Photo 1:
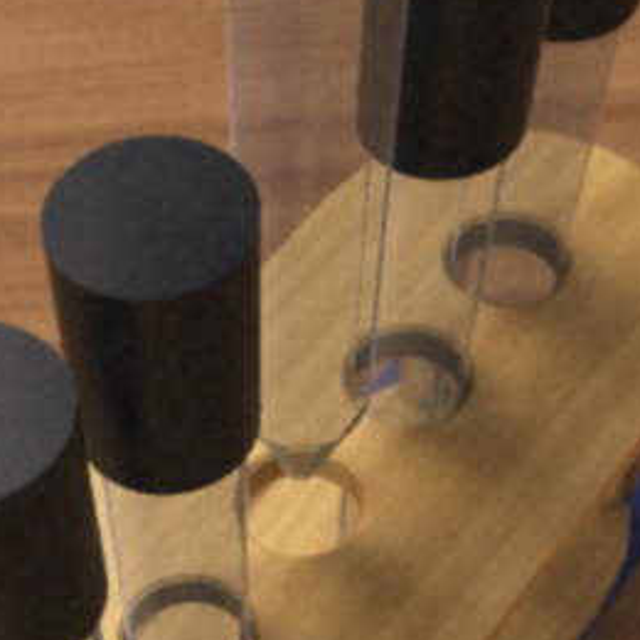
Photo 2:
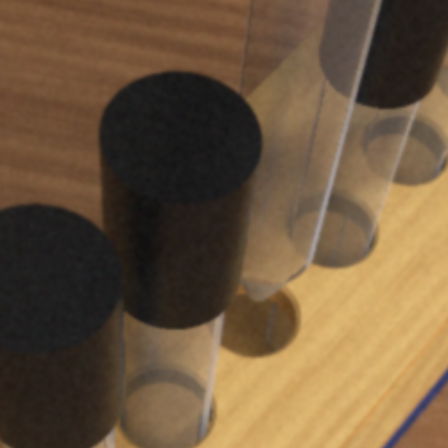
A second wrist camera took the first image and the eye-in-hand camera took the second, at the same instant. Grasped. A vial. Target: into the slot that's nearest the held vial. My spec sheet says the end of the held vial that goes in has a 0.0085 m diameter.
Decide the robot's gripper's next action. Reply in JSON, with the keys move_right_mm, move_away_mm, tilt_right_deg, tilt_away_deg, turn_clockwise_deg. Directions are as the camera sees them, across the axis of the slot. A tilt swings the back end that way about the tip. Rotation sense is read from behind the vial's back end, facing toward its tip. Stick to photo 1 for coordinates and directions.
{"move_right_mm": 0.2, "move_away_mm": 0.2, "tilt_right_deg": 0, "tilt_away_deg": 0, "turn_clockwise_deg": 0}
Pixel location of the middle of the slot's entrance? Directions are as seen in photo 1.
(301,499)
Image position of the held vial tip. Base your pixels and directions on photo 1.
(300,468)
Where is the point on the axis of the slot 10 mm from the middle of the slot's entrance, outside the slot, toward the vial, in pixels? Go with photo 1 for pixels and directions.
(305,406)
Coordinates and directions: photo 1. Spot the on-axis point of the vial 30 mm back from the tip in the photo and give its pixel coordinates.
(313,96)
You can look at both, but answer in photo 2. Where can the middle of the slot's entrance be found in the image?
(251,314)
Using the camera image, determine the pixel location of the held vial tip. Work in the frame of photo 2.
(257,291)
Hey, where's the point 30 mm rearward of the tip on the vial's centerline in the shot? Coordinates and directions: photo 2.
(305,47)
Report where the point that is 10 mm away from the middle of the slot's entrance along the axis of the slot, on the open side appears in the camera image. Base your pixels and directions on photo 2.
(263,254)
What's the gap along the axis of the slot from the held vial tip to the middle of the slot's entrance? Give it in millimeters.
4 mm
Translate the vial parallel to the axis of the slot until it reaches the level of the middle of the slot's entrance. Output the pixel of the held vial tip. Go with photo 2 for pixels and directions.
(253,313)
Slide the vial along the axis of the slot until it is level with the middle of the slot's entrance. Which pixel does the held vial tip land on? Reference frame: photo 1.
(299,501)
